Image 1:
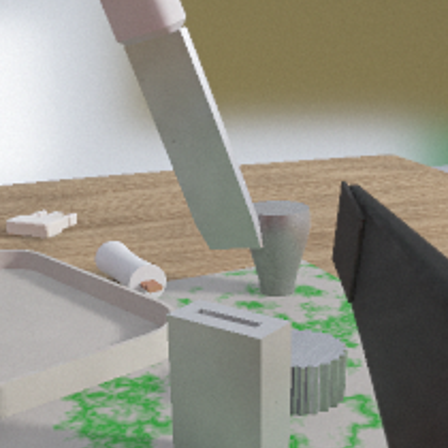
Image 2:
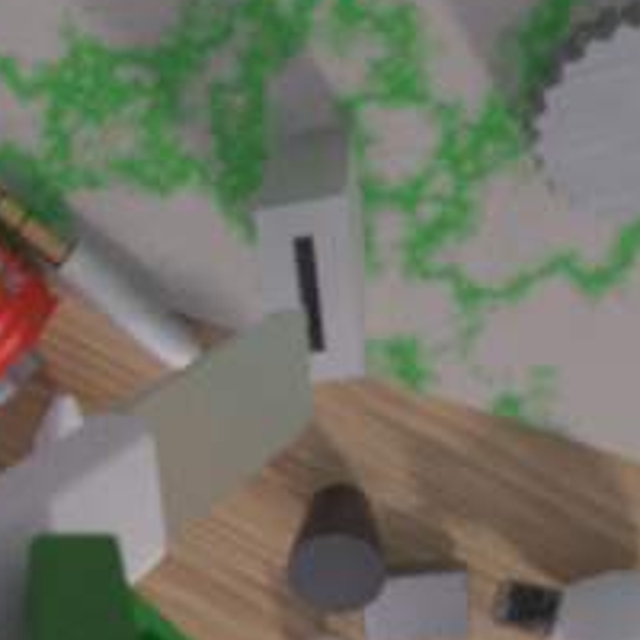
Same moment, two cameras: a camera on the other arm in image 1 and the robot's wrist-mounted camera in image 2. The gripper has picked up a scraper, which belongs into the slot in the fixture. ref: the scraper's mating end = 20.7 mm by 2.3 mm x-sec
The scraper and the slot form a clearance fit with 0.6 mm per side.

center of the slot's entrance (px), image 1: [227, 317]
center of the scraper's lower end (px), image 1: [235, 247]
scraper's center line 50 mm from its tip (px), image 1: [170, 79]
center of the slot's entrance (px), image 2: [309, 295]
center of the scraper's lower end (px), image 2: [306, 361]
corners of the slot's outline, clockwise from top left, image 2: [292, 238], [313, 234], [326, 351], [306, 353]
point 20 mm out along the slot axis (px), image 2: [303, 339]
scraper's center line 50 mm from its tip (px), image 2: [172, 456]
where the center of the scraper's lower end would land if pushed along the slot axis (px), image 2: [312, 313]
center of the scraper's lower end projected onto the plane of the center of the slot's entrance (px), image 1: [237, 319]
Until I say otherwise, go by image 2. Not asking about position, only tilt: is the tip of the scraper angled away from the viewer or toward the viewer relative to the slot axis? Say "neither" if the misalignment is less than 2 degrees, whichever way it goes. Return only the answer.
away
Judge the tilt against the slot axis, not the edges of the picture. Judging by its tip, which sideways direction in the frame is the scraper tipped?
Right
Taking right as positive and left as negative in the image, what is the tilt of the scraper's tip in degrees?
18.2°
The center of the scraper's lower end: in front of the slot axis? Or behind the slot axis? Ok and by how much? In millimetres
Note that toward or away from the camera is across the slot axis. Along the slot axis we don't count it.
behind, 3.1 mm
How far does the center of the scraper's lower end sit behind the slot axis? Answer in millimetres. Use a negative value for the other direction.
3.1
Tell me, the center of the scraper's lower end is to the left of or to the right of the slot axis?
right
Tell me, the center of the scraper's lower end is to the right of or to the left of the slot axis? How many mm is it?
right, 1.0 mm
